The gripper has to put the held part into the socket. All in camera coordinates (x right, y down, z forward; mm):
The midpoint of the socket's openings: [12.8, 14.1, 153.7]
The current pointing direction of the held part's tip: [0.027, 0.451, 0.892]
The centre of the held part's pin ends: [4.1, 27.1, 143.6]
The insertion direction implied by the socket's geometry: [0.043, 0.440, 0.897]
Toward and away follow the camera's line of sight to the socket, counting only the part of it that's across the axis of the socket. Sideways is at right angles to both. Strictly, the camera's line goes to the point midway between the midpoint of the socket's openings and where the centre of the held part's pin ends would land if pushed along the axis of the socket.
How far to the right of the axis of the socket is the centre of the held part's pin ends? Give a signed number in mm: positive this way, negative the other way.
-7.7

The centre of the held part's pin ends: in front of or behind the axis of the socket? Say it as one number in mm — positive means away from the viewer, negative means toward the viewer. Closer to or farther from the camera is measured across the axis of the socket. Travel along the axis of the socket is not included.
-16.5

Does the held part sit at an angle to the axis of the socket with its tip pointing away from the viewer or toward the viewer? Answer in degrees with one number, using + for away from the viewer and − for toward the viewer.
-1

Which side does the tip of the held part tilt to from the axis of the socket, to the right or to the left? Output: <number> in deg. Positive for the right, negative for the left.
-1
